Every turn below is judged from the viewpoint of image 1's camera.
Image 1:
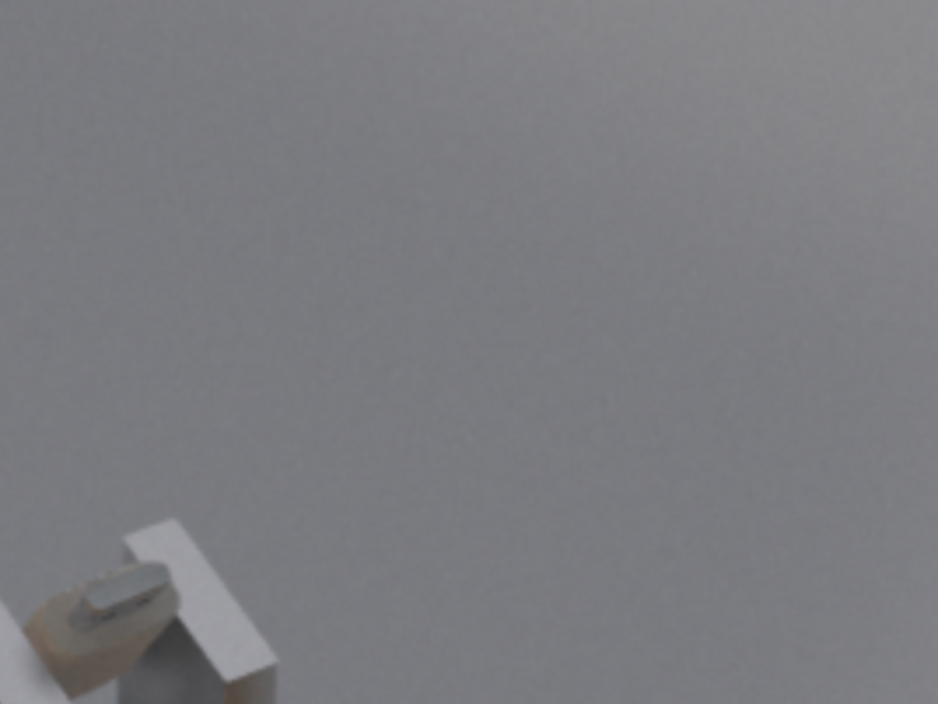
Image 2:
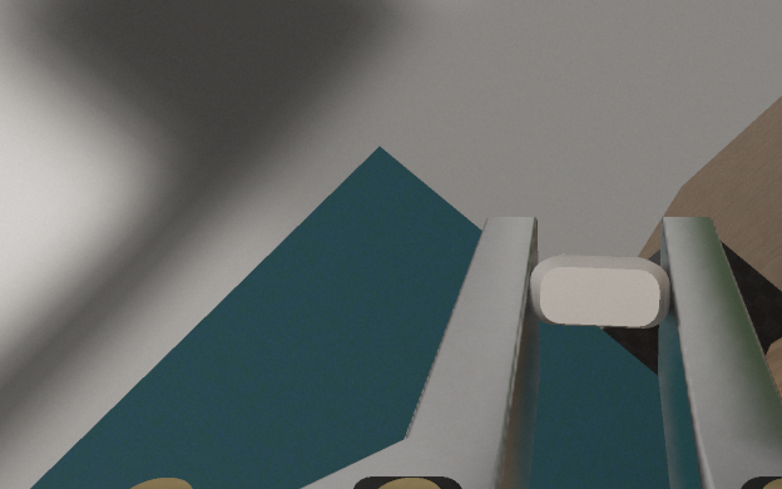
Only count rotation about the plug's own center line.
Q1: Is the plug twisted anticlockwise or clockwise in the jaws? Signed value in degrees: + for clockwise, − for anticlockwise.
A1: -2
